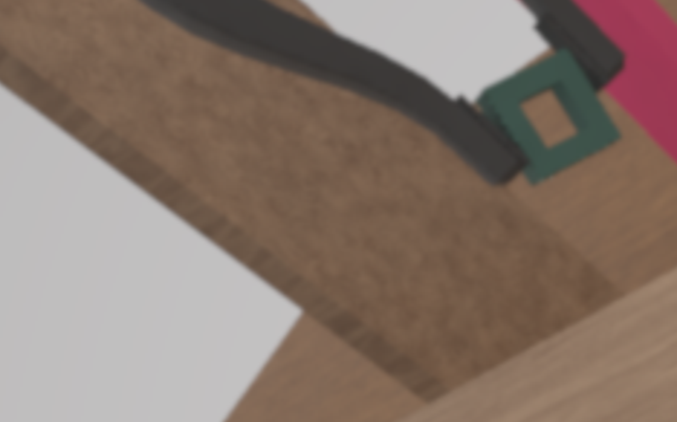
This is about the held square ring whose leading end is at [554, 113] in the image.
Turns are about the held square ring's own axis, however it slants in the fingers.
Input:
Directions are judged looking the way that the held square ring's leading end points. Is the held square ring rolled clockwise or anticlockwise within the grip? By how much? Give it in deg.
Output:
15.4° anticlockwise
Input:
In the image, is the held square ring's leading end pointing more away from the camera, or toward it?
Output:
toward
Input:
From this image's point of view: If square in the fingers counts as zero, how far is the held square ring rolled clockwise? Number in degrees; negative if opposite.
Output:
15.4
